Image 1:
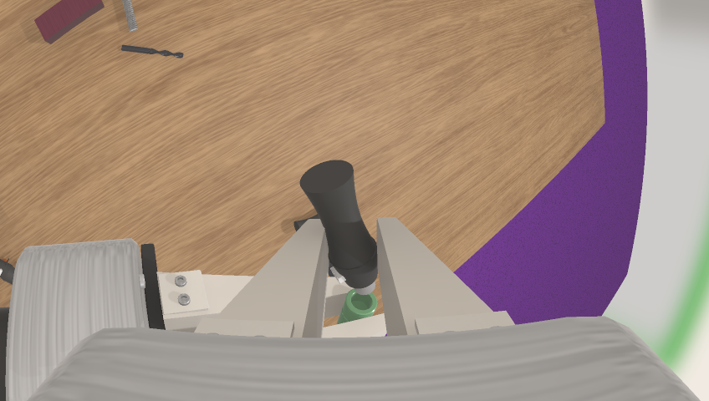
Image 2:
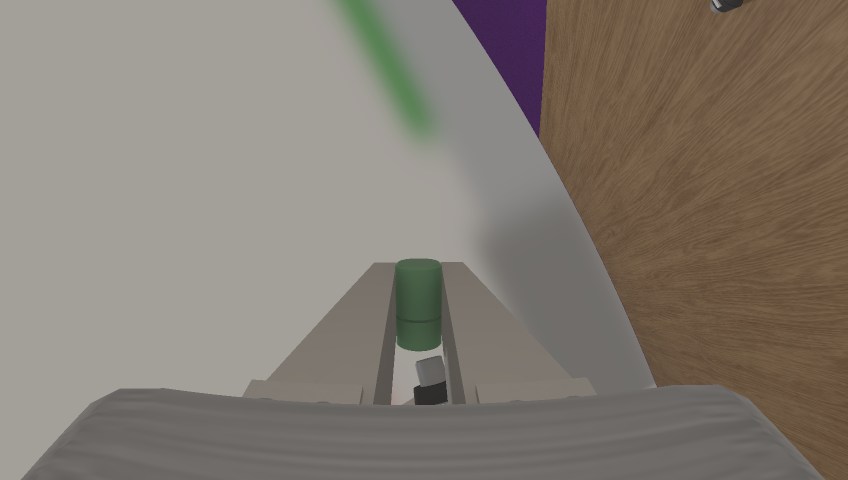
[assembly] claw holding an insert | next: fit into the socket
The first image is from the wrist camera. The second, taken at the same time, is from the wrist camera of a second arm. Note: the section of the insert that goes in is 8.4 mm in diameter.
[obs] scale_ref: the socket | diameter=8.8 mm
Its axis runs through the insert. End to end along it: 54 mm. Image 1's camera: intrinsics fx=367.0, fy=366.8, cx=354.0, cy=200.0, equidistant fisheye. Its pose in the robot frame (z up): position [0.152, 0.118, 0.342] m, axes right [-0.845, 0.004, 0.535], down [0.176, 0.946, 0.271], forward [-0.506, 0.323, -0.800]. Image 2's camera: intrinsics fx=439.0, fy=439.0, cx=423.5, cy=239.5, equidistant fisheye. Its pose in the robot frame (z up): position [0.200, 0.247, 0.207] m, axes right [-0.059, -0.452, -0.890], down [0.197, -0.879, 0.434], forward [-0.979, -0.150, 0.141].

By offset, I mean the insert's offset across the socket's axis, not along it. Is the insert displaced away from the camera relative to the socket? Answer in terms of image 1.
Yes

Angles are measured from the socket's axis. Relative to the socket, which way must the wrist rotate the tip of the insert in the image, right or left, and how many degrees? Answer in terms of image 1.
Left, 25 degrees

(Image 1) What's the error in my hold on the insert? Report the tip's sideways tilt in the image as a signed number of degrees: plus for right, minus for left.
25°
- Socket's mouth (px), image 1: [361, 300]
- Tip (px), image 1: [365, 286]
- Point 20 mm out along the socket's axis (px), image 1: [373, 272]
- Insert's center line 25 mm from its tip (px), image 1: [349, 243]
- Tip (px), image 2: [427, 358]
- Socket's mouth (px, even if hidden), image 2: [419, 343]
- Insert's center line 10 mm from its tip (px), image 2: [436, 390]
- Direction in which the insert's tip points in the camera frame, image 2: [-0.26, -0.94, 0.20]
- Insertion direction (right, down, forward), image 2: [0.00, -0.99, -0.15]
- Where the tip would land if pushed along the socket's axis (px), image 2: [427, 341]
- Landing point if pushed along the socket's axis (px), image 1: [362, 294]
